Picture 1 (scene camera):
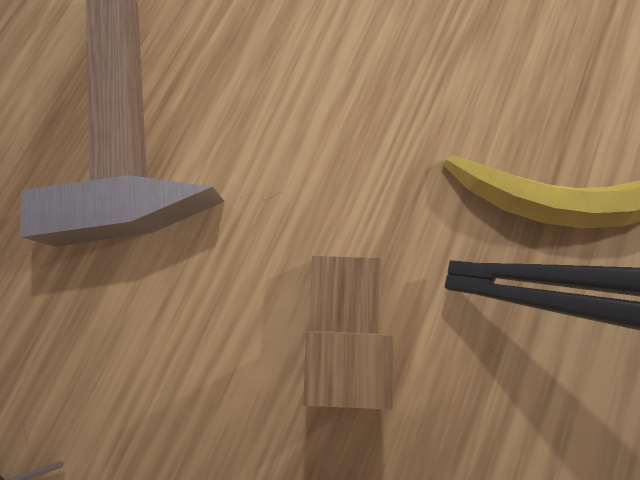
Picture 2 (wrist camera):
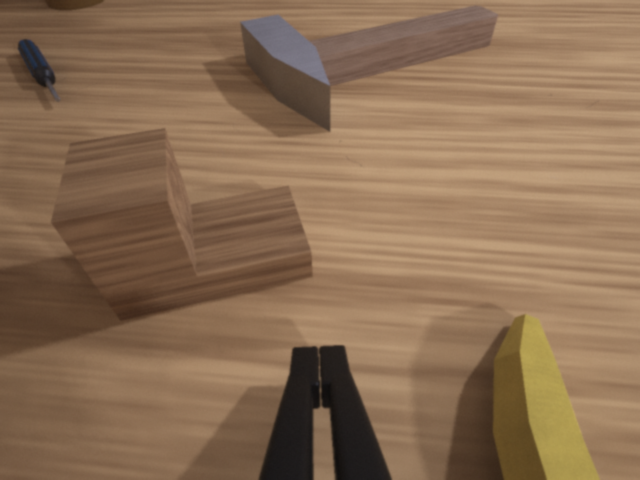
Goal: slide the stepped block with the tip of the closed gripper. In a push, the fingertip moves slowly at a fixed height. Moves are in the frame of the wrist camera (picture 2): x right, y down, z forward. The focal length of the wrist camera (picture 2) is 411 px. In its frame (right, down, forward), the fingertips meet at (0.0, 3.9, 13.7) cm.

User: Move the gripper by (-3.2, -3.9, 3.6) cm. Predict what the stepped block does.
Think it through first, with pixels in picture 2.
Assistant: The push goes from (319, 356) to (244, 240).
In picture 2, it goes mostly up.
The center of mass is at (175, 230). Projected to the push's height, it's at (181, 246).
The push's line passes right of the center of mass.
Pushing up, right of the center of mass, turns it counterclockwise.
Answer: It slides, and turns counterclockwise by about 25° (seen from above).
